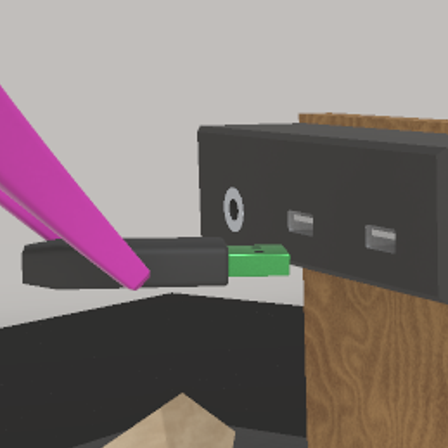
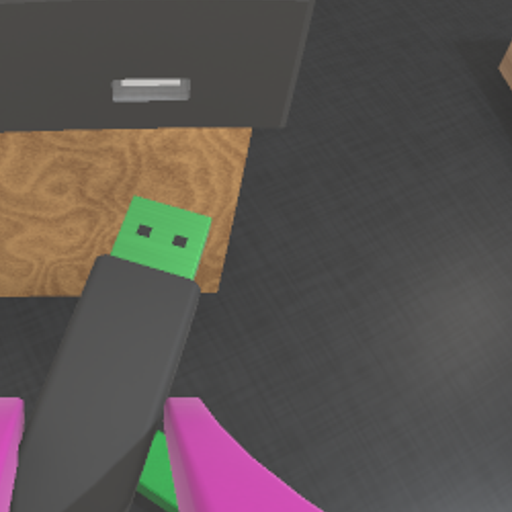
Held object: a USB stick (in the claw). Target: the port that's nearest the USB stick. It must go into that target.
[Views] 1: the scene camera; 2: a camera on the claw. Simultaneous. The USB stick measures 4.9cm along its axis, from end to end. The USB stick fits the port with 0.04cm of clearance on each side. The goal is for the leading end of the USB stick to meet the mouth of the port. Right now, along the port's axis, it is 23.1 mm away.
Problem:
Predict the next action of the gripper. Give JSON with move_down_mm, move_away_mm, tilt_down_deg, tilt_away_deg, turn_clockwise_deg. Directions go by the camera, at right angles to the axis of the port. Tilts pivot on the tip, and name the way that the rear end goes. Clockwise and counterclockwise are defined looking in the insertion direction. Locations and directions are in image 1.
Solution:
{"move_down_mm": -2.6, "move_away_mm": 1.7, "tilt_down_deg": 5, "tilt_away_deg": -19, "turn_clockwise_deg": -2}
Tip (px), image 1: (286, 260)
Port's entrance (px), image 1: (380, 238)
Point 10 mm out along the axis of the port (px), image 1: (338, 242)
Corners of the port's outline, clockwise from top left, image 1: (365, 224), (395, 229), (395, 253), (365, 247)
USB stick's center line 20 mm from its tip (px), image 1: (183, 261)
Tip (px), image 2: (171, 214)
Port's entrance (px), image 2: (151, 90)
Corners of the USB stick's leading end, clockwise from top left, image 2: (133, 194), (212, 216), (208, 234), (132, 211)
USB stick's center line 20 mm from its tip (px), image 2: (130, 329)
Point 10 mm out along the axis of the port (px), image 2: (154, 136)
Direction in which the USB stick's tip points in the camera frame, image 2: [0.33, -0.81, 0.49]
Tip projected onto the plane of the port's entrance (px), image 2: (163, 99)
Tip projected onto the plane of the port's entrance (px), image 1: (385, 250)
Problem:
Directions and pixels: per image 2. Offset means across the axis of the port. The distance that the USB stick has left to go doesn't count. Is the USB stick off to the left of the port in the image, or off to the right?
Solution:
It's off to the right.
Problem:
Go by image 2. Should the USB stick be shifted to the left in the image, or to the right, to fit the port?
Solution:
It should be shifted to the left.
